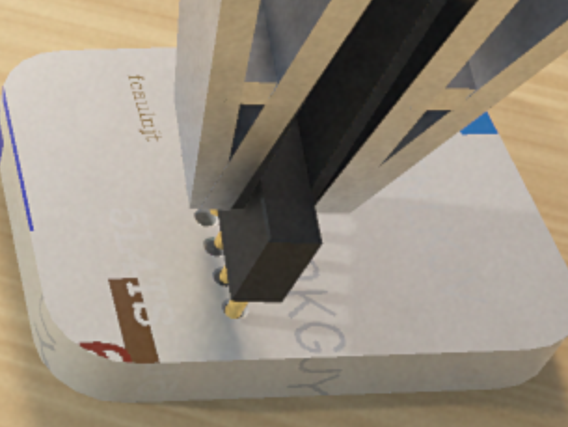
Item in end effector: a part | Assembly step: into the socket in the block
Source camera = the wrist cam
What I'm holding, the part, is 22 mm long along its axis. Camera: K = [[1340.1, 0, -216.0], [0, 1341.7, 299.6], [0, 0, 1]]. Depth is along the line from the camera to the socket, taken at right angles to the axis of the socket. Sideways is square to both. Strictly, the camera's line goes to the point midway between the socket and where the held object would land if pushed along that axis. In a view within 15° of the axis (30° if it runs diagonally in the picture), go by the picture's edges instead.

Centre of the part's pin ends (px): (222,243)
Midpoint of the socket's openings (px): (215,246)
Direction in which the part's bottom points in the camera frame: [-0.01, 0.49, 0.87]
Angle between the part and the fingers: 0°
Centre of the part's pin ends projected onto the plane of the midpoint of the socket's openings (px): (216,256)
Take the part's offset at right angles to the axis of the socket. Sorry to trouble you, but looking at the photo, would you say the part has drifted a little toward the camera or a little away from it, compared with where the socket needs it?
toward
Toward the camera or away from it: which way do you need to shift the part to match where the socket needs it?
Away
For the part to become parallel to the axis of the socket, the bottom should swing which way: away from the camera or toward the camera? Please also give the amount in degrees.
Toward, 7°
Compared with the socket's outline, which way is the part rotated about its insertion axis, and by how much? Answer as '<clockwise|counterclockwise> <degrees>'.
clockwise 4
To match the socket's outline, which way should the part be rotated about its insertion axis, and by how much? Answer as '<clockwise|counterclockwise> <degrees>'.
counterclockwise 4
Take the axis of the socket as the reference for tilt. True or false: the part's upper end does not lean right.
false
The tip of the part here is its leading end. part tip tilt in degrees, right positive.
-4
